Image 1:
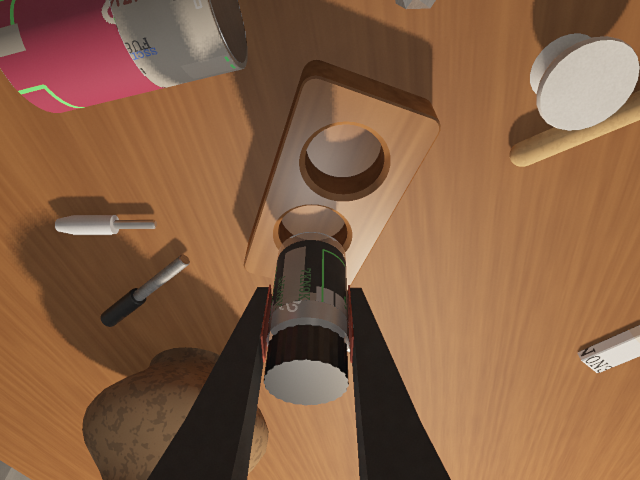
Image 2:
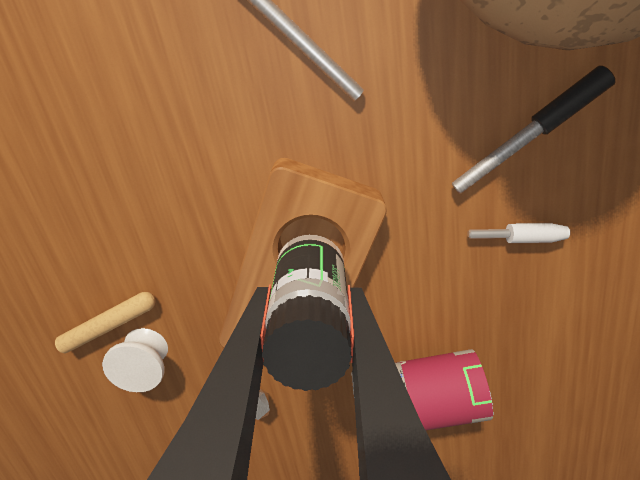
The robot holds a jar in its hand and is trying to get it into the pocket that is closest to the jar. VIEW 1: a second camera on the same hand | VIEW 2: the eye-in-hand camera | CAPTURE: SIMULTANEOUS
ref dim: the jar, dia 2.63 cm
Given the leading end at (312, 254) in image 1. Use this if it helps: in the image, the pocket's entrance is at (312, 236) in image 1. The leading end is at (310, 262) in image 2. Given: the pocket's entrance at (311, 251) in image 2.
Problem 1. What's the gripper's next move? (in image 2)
It's lined up and straight, so push it straight in.
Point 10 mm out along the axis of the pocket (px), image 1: (311, 253)
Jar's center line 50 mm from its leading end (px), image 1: (306, 367)
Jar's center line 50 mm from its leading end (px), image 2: (307, 343)
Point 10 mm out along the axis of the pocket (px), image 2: (310, 262)
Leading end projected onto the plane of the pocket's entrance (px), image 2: (311, 250)
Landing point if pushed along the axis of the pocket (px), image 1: (312, 236)
